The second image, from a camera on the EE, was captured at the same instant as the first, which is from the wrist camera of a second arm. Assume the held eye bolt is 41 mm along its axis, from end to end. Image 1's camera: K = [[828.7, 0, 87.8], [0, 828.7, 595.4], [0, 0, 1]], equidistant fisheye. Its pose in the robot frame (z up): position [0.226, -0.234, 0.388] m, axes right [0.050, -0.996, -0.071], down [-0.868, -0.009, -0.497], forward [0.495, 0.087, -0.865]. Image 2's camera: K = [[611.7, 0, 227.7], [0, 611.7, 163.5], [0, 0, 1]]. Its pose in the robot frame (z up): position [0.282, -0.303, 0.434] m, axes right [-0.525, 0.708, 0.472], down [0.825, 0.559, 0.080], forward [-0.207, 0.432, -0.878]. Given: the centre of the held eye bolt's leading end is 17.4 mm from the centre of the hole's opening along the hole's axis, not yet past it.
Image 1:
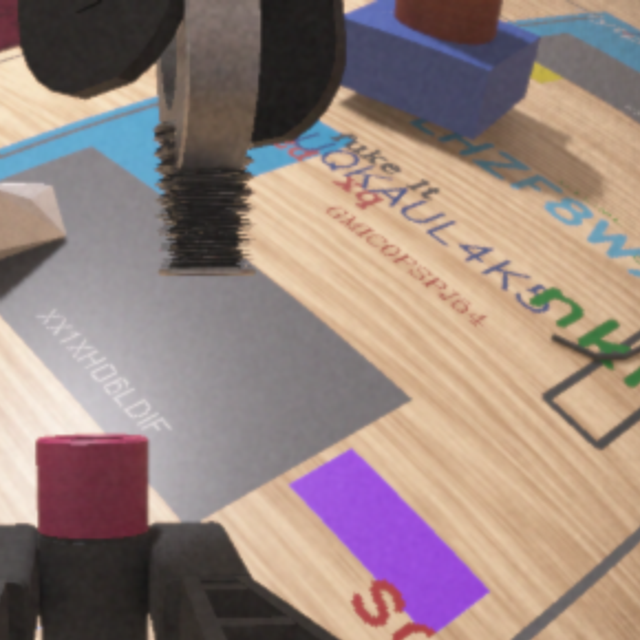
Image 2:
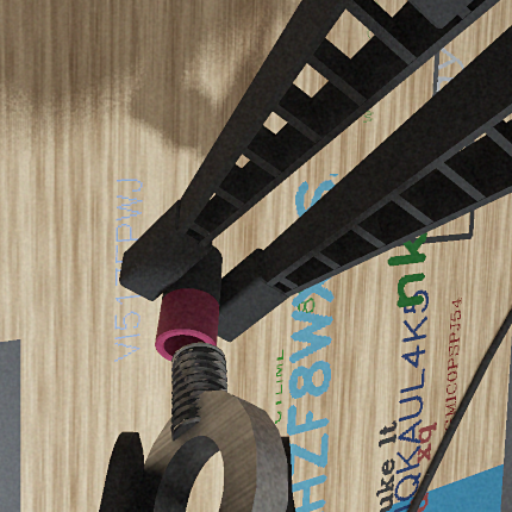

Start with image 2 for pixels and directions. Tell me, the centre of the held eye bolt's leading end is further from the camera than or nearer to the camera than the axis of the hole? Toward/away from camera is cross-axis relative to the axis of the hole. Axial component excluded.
Nearer
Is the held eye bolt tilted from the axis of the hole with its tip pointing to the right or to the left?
Left
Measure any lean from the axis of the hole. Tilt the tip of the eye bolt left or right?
Right
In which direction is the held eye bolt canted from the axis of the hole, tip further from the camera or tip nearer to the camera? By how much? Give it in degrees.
6° further
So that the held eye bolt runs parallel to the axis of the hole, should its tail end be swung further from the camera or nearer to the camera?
Further
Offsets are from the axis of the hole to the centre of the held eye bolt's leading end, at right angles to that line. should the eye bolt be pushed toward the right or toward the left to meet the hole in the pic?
toward the left
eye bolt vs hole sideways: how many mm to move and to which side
2.9 mm, left
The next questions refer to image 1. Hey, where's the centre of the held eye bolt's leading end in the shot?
(207, 275)
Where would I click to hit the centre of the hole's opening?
(92, 436)
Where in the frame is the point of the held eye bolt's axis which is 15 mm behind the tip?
(202, 127)
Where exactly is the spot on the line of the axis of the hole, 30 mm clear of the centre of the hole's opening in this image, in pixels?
(88, 200)
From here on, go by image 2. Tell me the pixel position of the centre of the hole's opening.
(185, 348)
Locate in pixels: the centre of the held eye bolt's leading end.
(199, 358)
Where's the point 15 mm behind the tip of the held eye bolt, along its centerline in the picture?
(201, 436)
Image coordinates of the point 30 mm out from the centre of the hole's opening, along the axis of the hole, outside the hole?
(170, 486)
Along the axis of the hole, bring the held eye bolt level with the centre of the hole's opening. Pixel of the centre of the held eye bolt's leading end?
(206, 282)
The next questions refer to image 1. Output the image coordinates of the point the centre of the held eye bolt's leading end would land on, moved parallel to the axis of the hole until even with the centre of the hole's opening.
(207, 450)
